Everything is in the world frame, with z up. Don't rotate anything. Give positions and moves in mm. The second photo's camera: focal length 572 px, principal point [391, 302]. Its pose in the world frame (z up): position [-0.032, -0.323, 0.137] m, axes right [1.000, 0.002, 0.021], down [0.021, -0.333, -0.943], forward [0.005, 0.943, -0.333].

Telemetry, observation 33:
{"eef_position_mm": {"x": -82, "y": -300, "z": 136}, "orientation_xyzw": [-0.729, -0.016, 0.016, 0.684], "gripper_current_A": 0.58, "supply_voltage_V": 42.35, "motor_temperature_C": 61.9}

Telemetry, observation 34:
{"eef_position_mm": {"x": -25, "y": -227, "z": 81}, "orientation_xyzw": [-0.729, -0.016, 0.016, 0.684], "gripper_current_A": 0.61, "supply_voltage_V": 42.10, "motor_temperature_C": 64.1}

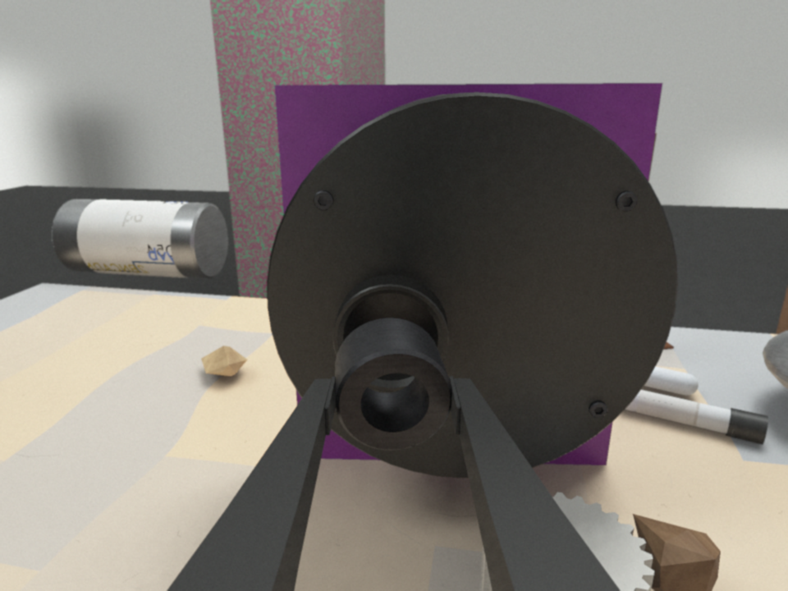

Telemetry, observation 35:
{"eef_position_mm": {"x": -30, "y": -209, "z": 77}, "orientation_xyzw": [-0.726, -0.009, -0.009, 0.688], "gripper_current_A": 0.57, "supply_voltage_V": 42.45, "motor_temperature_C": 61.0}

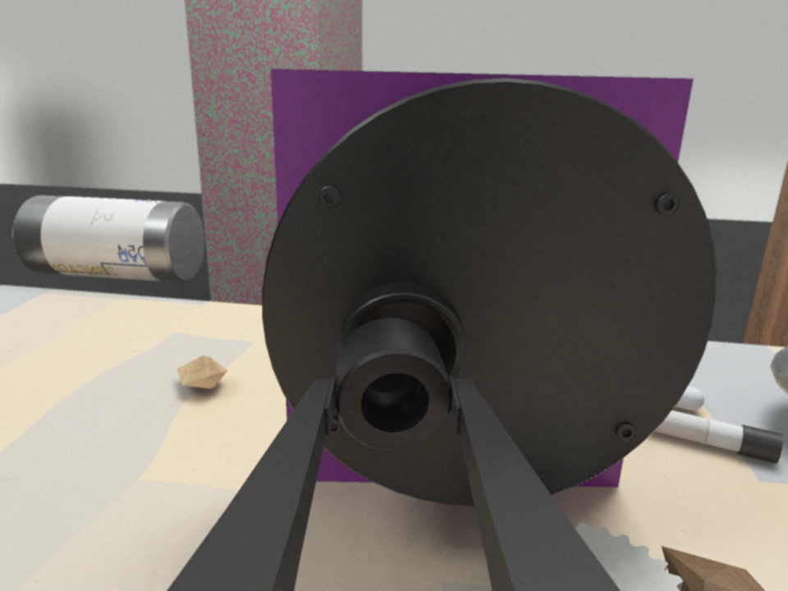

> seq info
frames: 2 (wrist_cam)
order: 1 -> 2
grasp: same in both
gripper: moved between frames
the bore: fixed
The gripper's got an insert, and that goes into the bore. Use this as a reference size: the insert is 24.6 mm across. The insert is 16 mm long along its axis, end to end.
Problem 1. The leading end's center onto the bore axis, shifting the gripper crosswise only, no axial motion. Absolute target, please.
{"x": -26, "y": -209, "z": 75}
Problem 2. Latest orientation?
[-0.726, -0.009, -0.009, 0.688]
